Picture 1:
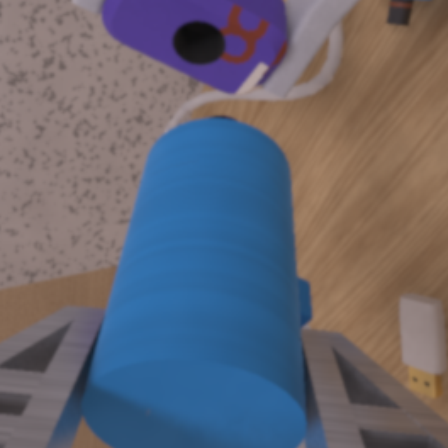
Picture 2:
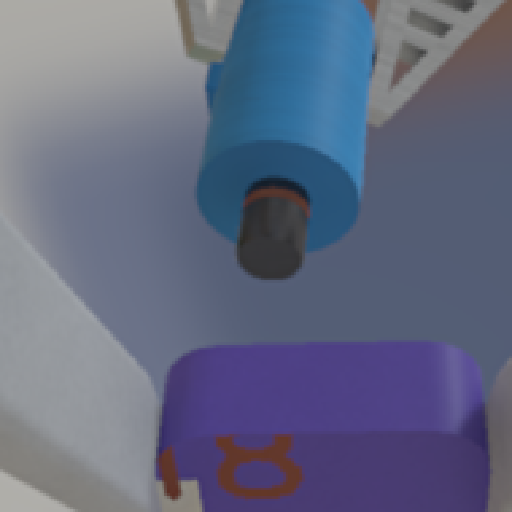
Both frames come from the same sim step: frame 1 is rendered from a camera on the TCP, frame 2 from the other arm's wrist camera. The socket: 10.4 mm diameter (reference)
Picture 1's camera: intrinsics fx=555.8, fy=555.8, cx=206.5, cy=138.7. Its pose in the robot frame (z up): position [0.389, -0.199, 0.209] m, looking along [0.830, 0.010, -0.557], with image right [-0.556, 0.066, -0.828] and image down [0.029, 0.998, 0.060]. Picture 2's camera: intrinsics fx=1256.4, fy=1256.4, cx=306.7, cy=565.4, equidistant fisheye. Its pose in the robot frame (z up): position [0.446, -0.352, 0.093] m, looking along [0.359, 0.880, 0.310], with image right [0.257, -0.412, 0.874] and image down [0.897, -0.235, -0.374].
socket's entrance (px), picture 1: [199, 43]
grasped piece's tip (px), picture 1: [221, 136]
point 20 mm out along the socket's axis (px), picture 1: [188, 112]
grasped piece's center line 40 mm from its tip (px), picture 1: [200, 344]
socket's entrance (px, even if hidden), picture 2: [315, 388]
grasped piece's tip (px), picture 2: [269, 259]
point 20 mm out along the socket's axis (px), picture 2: [317, 278]
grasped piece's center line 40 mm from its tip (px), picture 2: [296, 67]
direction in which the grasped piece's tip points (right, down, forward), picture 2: [-0.08, 0.88, -0.46]
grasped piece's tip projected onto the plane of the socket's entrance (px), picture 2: [262, 385]
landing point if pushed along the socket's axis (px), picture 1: [228, 54]
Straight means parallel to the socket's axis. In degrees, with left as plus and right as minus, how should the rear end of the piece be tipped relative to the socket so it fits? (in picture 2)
+4°
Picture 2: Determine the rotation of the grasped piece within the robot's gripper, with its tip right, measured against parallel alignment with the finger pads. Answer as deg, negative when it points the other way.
0
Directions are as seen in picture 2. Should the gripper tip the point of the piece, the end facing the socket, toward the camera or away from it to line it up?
Toward the camera
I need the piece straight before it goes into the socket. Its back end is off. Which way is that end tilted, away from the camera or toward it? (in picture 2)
Toward the camera.
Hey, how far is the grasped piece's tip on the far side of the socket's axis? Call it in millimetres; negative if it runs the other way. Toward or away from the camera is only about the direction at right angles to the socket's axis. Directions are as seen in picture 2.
-0.3
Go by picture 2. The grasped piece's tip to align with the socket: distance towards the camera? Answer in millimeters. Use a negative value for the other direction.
-0.3
